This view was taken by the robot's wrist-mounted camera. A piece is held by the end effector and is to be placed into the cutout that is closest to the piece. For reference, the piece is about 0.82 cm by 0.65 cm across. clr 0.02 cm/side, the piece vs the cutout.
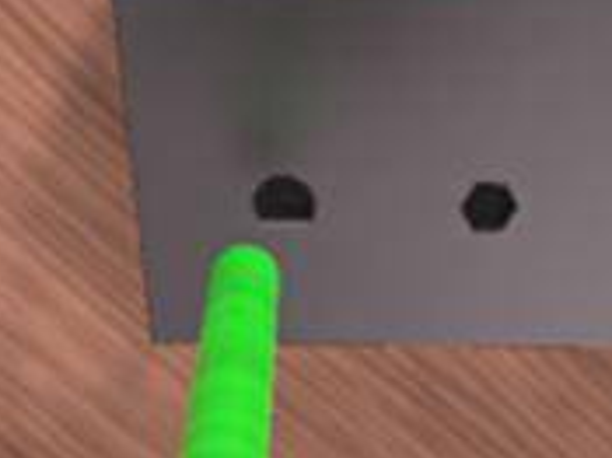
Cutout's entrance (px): x=283, y=206
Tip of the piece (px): x=245, y=275
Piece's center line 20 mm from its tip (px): x=236, y=353
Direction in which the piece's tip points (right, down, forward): [-0.01, -0.58, 0.81]
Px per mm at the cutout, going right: 7.2
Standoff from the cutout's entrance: 20.6 mm
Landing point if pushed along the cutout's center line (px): x=257, y=209
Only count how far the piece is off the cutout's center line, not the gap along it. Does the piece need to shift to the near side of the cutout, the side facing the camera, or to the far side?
near
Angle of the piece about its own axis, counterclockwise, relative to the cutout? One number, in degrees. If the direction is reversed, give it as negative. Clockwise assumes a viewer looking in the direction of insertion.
0
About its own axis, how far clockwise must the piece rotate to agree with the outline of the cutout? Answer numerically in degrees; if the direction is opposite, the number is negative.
0
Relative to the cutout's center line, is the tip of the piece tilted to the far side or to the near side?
Far side
